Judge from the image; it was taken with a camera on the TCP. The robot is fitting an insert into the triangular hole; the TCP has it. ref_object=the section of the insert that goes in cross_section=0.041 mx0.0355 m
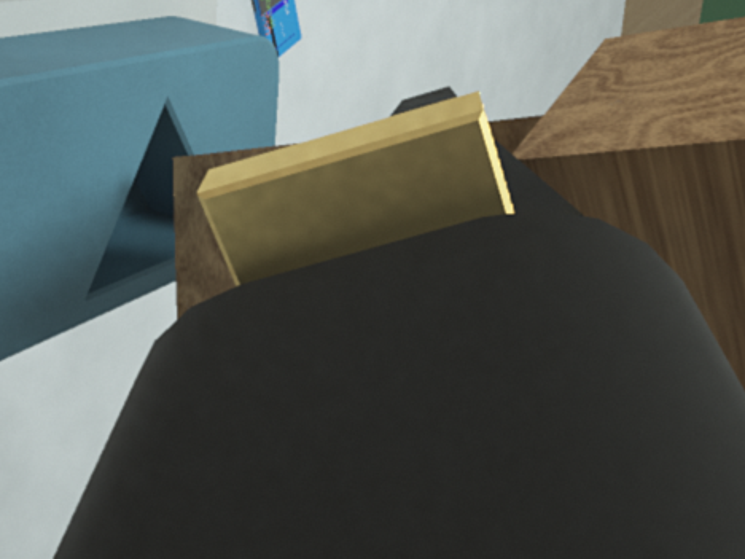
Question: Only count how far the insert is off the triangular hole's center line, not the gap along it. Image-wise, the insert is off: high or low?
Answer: Low

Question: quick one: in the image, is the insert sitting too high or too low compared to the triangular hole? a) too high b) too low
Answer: b

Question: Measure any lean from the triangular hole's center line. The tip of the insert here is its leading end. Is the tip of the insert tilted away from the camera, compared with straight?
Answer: Yes

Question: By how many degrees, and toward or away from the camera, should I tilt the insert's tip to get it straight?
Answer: 9.0 degrees, toward the camera.

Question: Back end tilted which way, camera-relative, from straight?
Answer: Toward the camera.

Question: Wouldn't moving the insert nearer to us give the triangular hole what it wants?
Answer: No

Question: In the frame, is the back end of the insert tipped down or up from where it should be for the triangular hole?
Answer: up

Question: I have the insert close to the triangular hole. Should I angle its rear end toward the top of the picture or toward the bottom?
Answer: Bottom

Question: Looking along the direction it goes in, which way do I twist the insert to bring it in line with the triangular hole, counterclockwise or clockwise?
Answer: Twist it 13.7° clockwise.
